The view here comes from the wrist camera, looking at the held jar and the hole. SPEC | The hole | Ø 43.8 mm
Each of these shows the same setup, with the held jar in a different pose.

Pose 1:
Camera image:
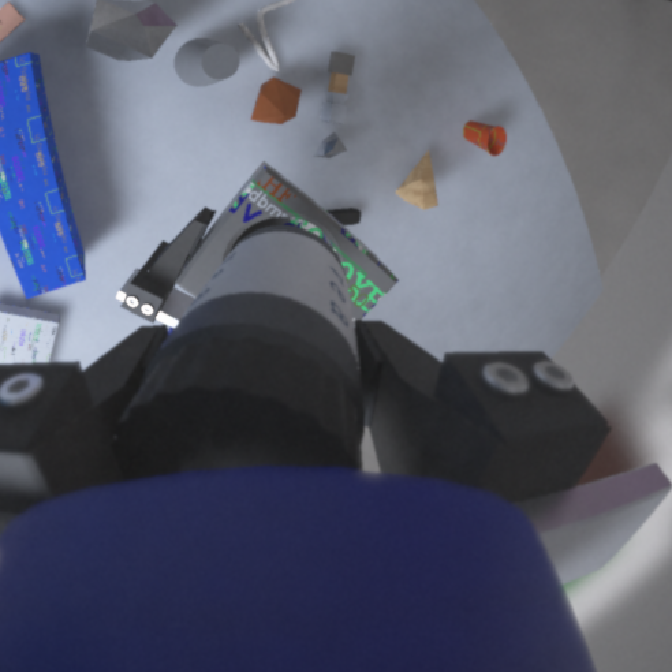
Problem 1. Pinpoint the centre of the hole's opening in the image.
(283, 272)
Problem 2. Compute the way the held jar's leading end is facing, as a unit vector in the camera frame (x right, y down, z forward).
[0.14, -0.54, 0.83]

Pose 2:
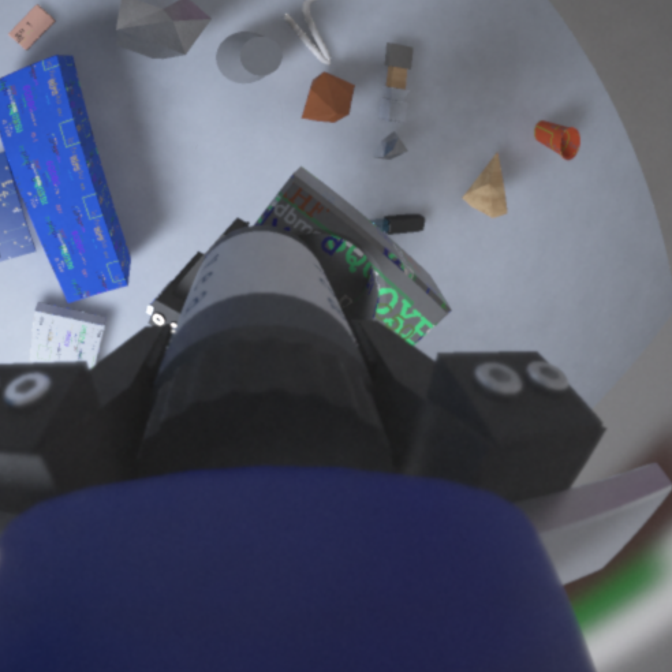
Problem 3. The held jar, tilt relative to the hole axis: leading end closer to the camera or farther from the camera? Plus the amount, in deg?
2.9 degrees farther
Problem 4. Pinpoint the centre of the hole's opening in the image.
(315, 297)
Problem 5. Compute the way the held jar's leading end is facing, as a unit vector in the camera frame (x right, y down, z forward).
[-0.01, -0.54, 0.84]

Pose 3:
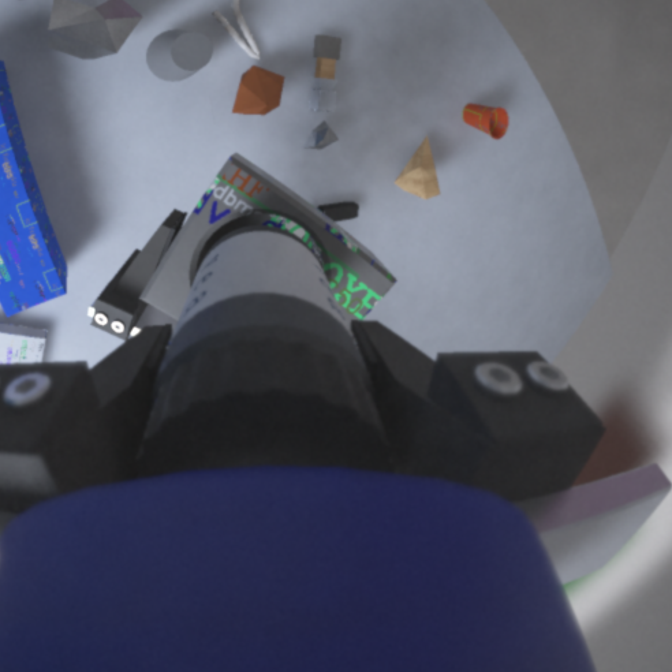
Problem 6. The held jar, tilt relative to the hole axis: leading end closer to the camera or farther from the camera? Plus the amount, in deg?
0.0 degrees
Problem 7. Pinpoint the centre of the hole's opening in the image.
(260, 278)
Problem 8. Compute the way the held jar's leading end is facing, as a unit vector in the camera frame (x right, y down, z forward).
[-0.01, -0.54, 0.84]

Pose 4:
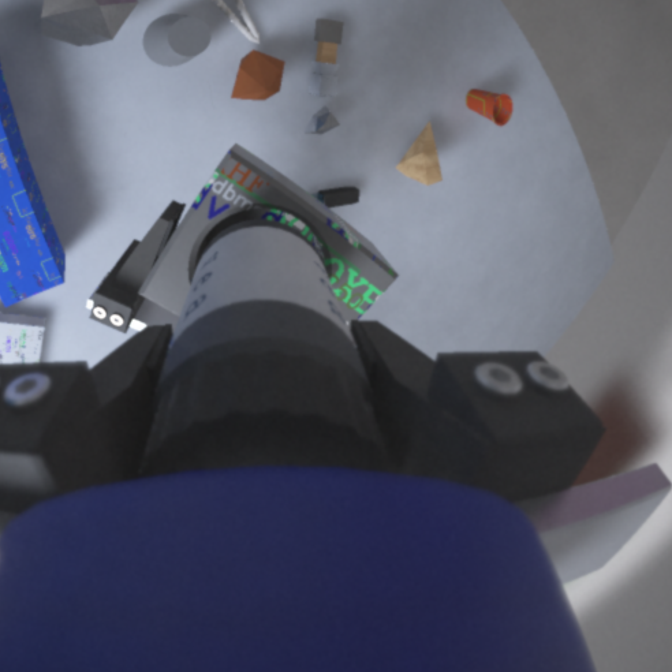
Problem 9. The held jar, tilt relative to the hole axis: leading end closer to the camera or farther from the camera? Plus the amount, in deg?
0.0 degrees
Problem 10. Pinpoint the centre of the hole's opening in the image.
(260, 274)
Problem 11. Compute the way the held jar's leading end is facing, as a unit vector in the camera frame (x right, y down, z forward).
[-0.01, -0.58, 0.81]

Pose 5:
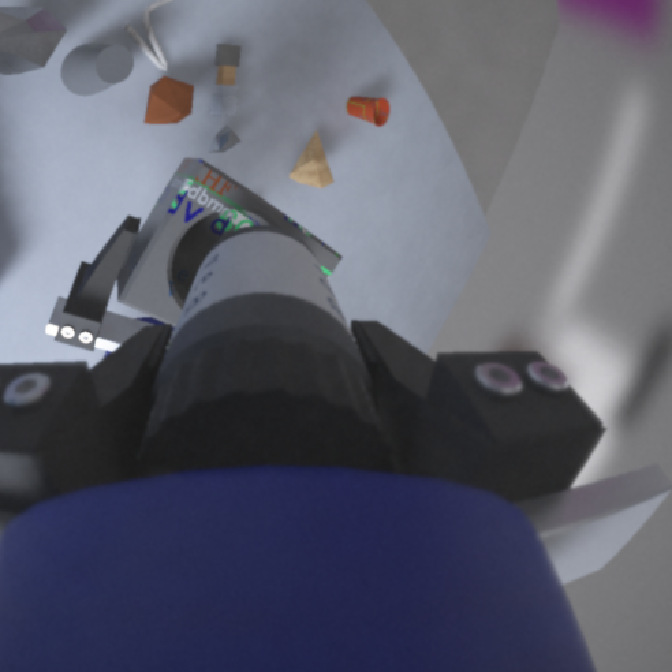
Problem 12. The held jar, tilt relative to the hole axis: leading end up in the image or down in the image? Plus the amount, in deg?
0.7 degrees up
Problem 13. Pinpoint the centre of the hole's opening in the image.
(231, 268)
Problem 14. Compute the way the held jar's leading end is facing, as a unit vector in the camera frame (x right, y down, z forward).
[-0.01, -0.54, 0.84]

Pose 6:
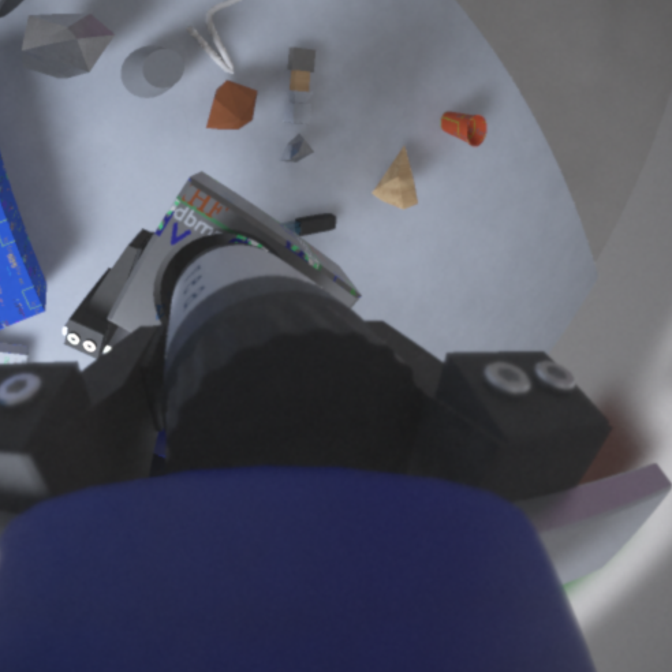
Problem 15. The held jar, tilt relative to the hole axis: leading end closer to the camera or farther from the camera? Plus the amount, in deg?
7.7 degrees farther
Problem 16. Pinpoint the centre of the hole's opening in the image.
(222, 298)
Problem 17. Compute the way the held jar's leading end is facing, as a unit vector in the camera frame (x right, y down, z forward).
[-0.18, -0.41, 0.90]

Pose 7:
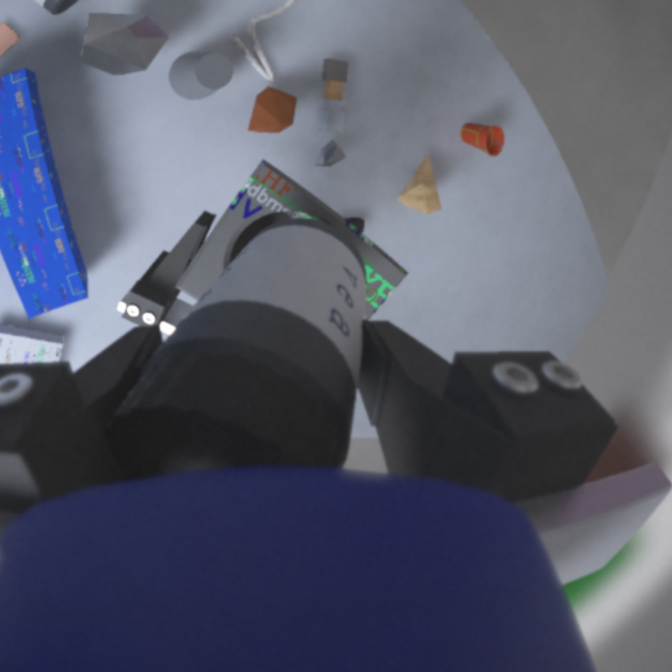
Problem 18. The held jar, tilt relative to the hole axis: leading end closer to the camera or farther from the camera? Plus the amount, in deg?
2.4 degrees closer
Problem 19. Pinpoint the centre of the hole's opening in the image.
(287, 269)
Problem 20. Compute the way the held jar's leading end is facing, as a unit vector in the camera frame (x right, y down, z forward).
[0.26, -0.58, 0.77]

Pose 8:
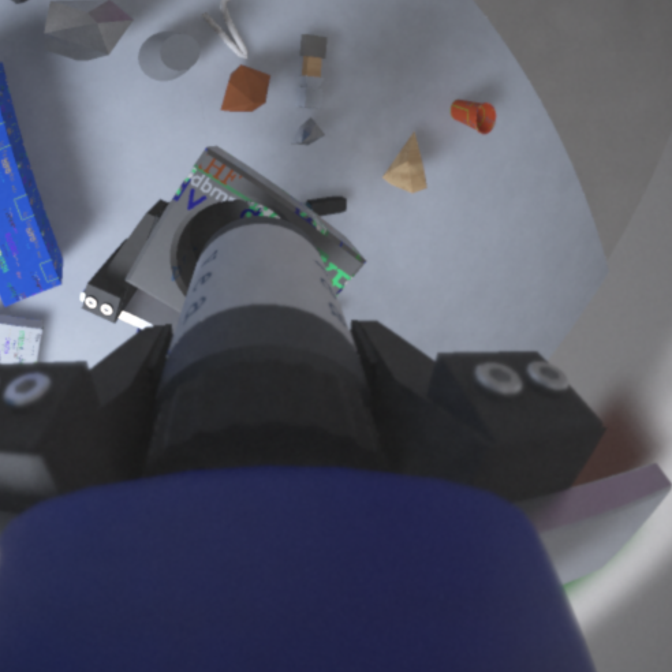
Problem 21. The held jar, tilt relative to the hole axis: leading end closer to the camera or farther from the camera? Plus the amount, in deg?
4.9 degrees closer
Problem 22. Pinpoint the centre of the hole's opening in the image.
(235, 260)
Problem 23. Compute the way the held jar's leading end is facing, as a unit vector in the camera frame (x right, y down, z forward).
[-0.01, -0.61, 0.79]
